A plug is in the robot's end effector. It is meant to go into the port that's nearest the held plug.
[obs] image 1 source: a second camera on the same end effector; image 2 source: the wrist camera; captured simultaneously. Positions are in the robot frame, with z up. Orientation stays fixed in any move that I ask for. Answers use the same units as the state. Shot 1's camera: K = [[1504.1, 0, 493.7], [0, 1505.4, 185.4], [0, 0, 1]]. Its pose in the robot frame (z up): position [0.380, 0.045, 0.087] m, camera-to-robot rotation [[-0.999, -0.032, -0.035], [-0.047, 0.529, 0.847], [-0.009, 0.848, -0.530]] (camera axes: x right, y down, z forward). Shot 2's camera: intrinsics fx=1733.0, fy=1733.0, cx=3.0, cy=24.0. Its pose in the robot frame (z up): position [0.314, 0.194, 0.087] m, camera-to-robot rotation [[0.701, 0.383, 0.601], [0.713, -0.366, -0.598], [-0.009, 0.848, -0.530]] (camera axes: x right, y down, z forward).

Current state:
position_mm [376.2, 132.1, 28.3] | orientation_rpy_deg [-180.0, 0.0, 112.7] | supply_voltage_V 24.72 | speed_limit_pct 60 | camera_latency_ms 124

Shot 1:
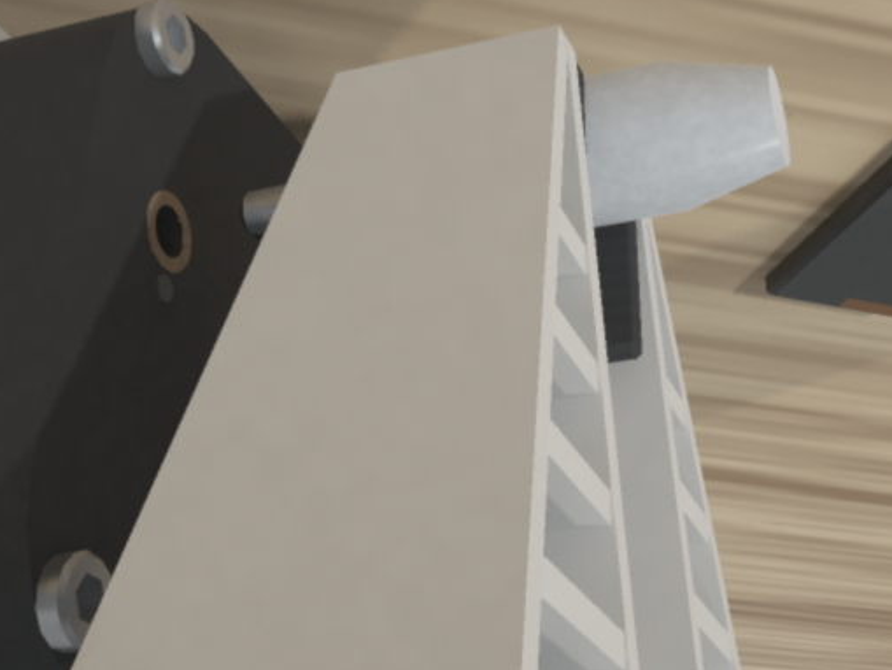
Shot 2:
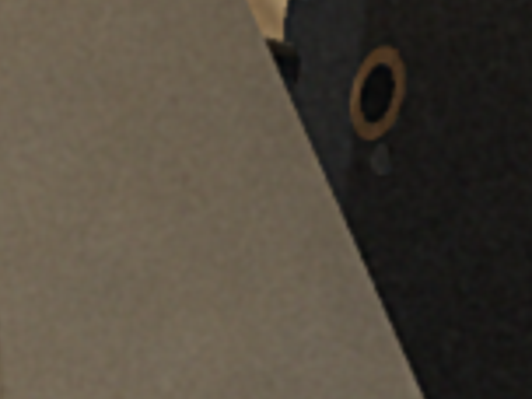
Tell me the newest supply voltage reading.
24.72 V
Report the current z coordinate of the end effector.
28.3
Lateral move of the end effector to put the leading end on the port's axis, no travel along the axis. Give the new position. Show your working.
Now at [376.2, 132.1, 28.3]
Move by [0.0, -0.1, 0.1]
x: 376.2 + 0.0 = 376.2
y: 132.1 - 0.1 = 132.0
z: 28.3 + 0.1 = 28.4
=> [376.2, 132.0, 28.4]
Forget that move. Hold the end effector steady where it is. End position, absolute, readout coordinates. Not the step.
[376.2, 132.1, 28.3]
